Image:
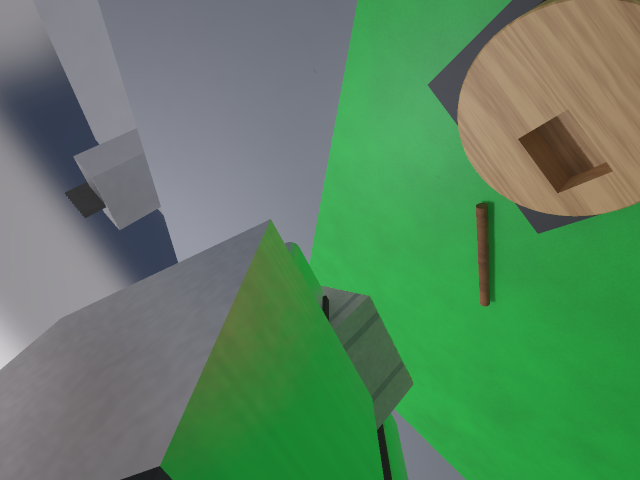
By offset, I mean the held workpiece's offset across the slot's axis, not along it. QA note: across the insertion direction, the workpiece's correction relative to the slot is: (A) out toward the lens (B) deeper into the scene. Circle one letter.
B
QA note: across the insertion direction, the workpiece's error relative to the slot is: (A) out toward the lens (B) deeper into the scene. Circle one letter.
A
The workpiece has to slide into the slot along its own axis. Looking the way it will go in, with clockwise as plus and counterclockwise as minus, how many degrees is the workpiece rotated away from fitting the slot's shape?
+20°
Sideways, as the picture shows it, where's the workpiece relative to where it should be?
Too far left
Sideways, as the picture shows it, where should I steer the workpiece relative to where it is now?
Further right
